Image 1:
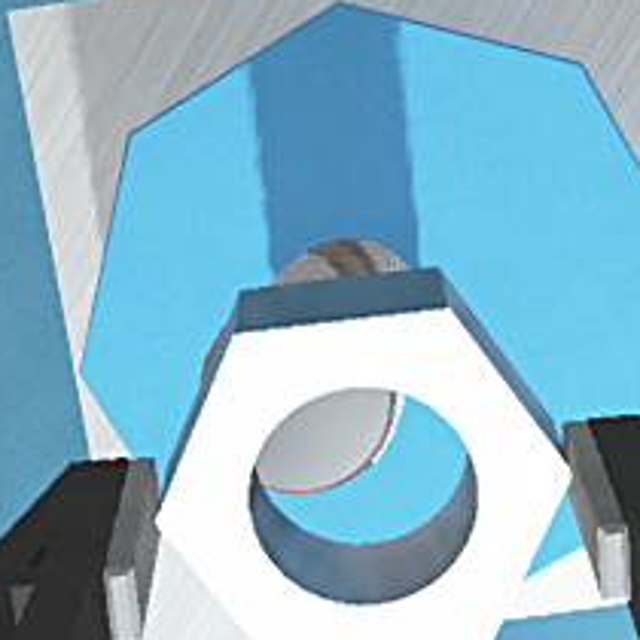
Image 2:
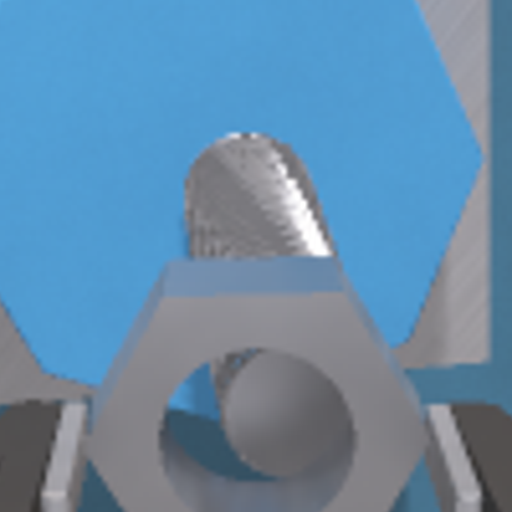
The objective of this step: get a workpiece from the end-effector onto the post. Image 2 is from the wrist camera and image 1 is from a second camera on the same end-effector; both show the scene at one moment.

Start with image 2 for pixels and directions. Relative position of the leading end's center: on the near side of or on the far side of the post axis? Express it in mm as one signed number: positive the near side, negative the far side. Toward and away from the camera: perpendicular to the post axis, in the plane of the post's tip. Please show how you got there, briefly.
Leading end at [254, 396], post at [303, 409]
Gap along the axis ≈ 3.4 mm
Pushed straight on, it lands at [251, 380]
Its miss has a component of 40.6 px to the near side
Scale that way ≈ 9.71 px/mm
Offset = 40.6 / 9.71 = 4.2 mm
Answer: +4.2

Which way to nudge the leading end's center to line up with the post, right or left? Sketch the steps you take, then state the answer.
Leading end at [254, 396], post at [303, 409]
Gap along the axis ≈ 3.4 mm
Pushed straight on, it lands at [251, 380]
Its miss has a component of 43.8 px left
Scale that way ≈ 10.76 px/mm
Offset = 43.8 / 10.76 = 4.1 mm
Answer: right

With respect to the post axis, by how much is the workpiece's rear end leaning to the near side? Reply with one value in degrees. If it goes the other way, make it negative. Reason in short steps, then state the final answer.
If it were straight, the workpiece would be seen about 26° from end-on
It's seen about 17° from end-on
Its rear end leans 26 - 17 = 9° to the near side, so its leading end points to the far side
Answer: +9

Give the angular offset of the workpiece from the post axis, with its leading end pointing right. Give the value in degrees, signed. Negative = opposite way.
+2

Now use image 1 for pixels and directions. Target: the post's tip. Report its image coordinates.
[296, 398]

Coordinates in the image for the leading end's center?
[360, 441]

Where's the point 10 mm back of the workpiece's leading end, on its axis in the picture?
[362, 482]

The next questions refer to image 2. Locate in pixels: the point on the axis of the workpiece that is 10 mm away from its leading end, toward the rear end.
[256, 430]

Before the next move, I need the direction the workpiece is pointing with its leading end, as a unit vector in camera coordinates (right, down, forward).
[-0.04, -0.37, 0.93]

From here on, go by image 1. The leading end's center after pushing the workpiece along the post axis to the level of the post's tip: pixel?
[363, 434]
